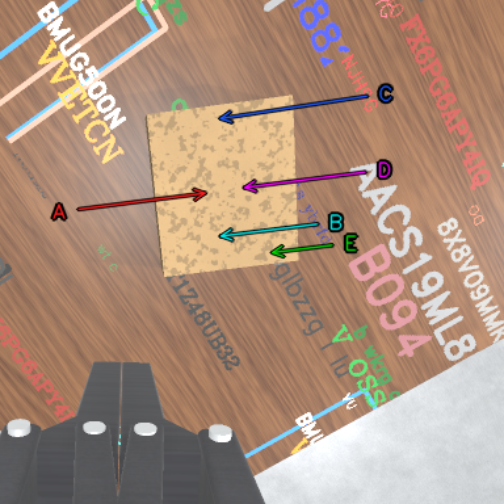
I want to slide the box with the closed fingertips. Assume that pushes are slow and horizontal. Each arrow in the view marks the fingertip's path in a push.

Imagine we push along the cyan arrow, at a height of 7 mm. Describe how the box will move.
It slides, and turns clockwise by about 35° (seen from above).
